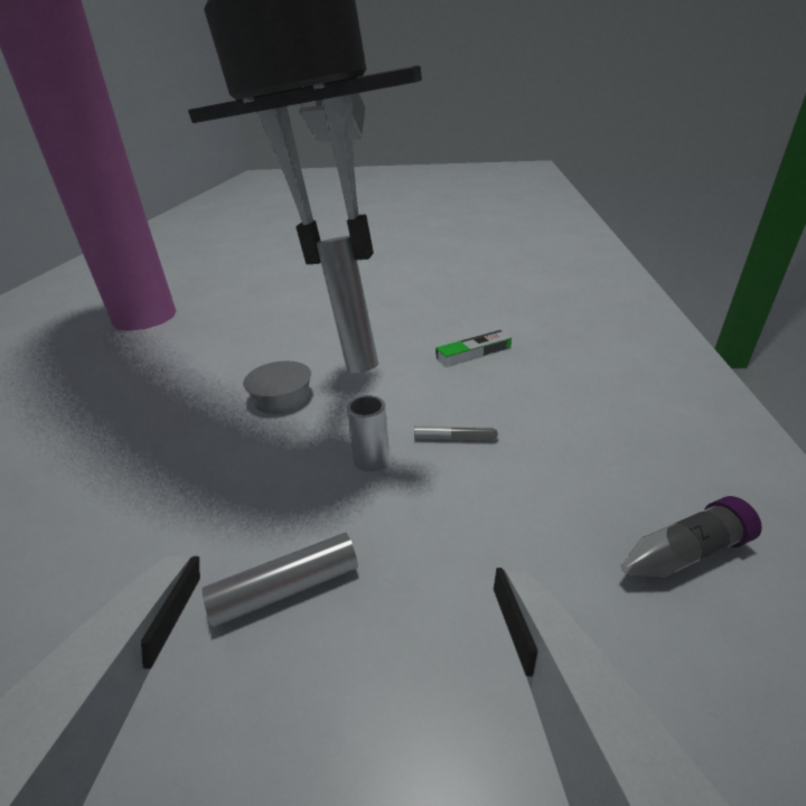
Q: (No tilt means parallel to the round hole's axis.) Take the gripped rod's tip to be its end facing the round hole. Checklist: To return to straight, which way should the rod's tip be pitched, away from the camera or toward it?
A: The tip should be pitched 11.5° away from the camera.
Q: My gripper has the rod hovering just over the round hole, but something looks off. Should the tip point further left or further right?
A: Further left.
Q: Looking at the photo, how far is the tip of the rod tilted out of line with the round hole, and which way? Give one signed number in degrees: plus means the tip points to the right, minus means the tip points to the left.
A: 6.3°
